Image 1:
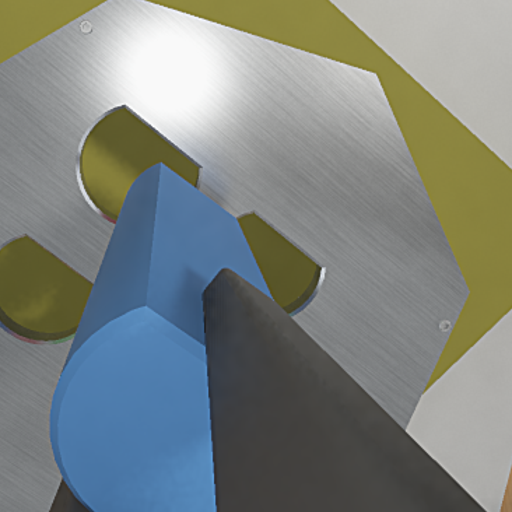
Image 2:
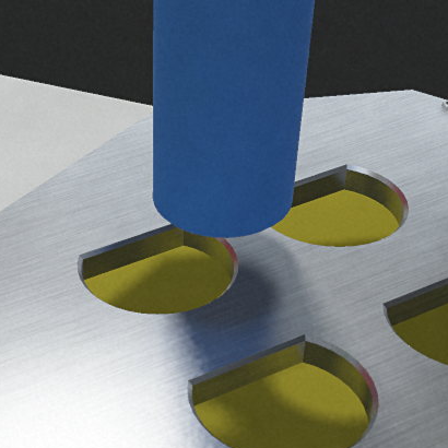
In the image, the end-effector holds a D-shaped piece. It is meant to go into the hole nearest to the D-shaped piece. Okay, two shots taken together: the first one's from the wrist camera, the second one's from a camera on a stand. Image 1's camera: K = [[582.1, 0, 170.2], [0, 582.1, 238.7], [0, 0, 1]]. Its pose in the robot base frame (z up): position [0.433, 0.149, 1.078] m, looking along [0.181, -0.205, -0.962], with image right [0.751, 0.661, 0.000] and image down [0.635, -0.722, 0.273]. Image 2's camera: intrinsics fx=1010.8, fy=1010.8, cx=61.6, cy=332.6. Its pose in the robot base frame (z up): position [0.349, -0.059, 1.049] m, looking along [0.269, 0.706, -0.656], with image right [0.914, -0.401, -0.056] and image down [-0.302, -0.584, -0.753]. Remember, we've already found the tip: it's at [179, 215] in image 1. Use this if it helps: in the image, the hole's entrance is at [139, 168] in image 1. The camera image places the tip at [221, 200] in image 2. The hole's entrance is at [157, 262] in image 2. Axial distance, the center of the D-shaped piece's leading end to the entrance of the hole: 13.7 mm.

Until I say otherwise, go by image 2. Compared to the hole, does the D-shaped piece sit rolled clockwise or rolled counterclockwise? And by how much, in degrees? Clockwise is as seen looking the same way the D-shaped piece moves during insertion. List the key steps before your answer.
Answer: Across its tip, its midline runs from [168, 220] to [273, 181]
Matched to the hole, that would run from [166, 219] to [274, 182]
So it's rolled about 2° counterclockwise
Answer: 2° counterclockwise

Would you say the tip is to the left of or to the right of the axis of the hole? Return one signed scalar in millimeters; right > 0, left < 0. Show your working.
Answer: Tip at [221, 200], hole at [157, 262]
Gap along the axis ≈ 13.7 mm
Pushed straight in, it lands at [219, 245]
Its miss has a component of 61.3 px right
Scale that way ≈ 3.96 px/mm
Offset = 61.3 / 3.96 = 15.5 mm
Answer: 15.5

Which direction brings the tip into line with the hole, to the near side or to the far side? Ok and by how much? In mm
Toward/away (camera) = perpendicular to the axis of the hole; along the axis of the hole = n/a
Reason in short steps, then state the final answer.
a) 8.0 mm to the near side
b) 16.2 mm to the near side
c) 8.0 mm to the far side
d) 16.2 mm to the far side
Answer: Tip at [221, 200], hole at [157, 262]
Gap along the axis ≈ 13.7 mm
Pushed straight in, it lands at [219, 245]
Its miss has a component of 18.9 px to the far side
Scale that way ≈ 2.36 px/mm
Offset = 18.9 / 2.36 = 8.0 mm
Answer: a
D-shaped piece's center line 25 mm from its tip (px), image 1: [180, 237]
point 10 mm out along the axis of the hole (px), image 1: [137, 173]
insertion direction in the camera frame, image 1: [0.00, -0.27, 0.96]
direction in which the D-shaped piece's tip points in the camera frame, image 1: [0.00, -0.27, 0.96]
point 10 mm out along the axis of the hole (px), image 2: [157, 230]
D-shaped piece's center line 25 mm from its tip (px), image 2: [226, 109]
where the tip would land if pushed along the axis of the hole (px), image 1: [178, 205]

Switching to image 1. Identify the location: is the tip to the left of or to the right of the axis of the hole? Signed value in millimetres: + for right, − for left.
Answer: 12.5
